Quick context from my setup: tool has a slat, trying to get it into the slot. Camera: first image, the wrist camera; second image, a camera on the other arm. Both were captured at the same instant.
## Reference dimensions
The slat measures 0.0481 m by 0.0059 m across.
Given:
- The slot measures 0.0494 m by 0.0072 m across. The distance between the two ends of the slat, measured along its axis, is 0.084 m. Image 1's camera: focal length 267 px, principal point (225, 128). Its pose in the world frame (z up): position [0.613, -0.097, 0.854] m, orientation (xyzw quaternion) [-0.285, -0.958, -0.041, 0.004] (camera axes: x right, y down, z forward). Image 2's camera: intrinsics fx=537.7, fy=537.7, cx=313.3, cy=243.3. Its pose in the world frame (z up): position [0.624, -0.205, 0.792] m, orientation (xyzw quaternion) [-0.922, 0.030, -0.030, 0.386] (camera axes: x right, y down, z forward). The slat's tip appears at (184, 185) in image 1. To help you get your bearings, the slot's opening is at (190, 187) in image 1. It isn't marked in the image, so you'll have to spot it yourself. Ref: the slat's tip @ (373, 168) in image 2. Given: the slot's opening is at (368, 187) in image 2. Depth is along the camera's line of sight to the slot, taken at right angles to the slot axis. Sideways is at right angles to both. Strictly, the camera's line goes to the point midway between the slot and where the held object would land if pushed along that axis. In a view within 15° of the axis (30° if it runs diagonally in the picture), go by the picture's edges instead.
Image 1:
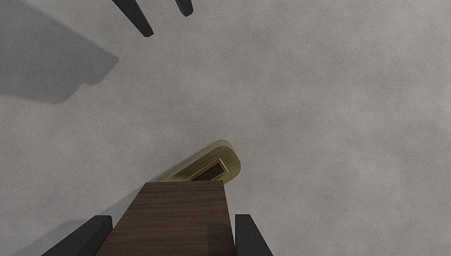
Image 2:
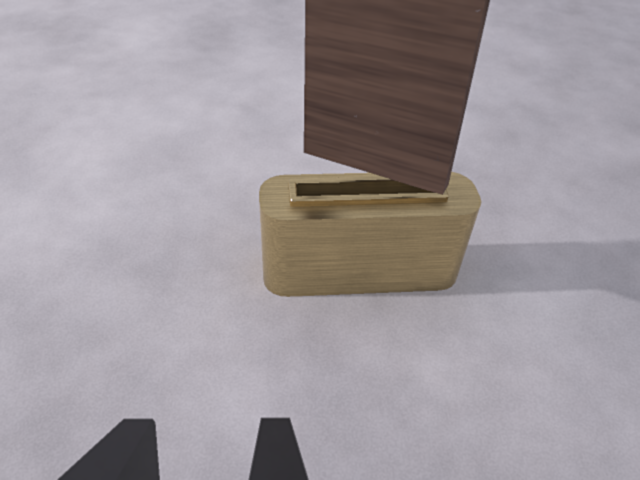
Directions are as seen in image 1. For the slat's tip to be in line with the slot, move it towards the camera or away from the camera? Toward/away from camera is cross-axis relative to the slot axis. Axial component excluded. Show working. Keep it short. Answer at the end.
Image 1: tip at (184, 185), slot at (190, 187)
Image 2: tip at (373, 168), slot at (368, 187)
Let g be the gap along the axis, d the offset away from image 1's camera, and s the offset to the right in image 1
s ≈ -4.0 mm
In image 1 it looks 0.2 mm out along the axis: 0.3 g + 0.95 d + 0.03 s = 0.2
In image 2 it looks 6.0 mm out along the axis: 0.79 g + 0.47 d + 0.4 s = 6.0
Solving: g = 11.6 mm, d = -3.3 mm
=> Away
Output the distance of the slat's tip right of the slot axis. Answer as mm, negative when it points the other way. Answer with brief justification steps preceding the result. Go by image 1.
Tip at (184, 185), slot at (190, 187)
Gap along the axis ≈ 11.6 mm
Pushed straight in, it lands at (186, 180)
Its miss has a component of 6.0 px left
Scale that way ≈ 1.48 px/mm
Offset = 6.0 / 1.48 = 4.1 mm
=> -4.1
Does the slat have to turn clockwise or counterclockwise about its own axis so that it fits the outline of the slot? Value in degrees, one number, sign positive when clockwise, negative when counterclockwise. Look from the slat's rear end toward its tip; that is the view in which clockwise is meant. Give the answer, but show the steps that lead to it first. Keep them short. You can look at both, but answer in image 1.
Across its tip, its midline runs from (146, 186) to (222, 184)
Matched to the slot, that would run from (153, 206) to (216, 164)
So it's rolled about 33° clockwise
=> -33
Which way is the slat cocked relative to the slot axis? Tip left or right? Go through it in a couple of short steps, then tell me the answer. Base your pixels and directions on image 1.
Tip at (184, 185)
50 mm back along its center line: (175, 223)
If it were straight, that would be at (171, 218)
The difference has a component of 5.9 px right
At about 2.25 px/mm, that's 5.9 / 2.25 = 2.6 mm
Its rear end leans asin(2.6 / 50) = 3° that way, so its tip points left
=> Left
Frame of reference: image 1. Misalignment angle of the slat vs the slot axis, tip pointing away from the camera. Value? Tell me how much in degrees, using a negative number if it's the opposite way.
-2
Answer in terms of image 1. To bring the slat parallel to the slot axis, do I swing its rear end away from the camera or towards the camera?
Towards
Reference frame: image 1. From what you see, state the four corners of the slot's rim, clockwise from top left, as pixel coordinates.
(157, 202), (218, 162), (224, 171), (163, 211)
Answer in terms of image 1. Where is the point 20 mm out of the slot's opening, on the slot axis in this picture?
(187, 197)
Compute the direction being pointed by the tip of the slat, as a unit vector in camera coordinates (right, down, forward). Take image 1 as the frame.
[-0.07, -0.12, 0.99]
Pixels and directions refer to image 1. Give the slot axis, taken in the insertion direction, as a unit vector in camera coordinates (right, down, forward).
[-0.03, -0.08, 1.00]
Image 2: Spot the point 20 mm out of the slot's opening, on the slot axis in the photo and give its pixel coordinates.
(374, 137)
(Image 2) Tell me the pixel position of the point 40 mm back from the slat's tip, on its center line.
(387, 45)
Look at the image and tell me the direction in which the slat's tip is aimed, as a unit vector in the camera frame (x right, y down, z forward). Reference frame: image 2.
[-0.02, 0.75, 0.66]
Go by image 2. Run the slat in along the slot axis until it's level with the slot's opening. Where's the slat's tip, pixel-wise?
(369, 196)
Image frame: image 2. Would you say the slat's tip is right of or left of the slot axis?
Right
